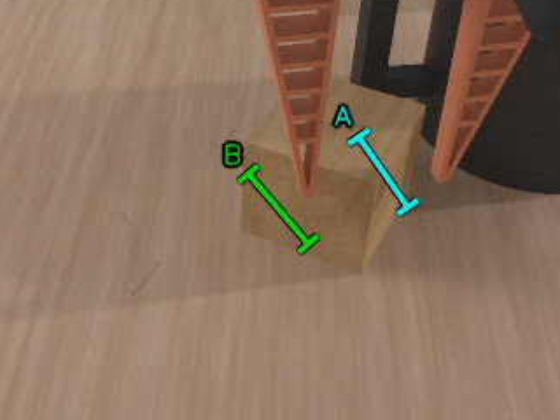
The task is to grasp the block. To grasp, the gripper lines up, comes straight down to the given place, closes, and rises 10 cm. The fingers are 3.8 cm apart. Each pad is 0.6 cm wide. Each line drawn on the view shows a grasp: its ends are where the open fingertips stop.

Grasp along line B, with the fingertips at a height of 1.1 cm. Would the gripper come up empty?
Yes
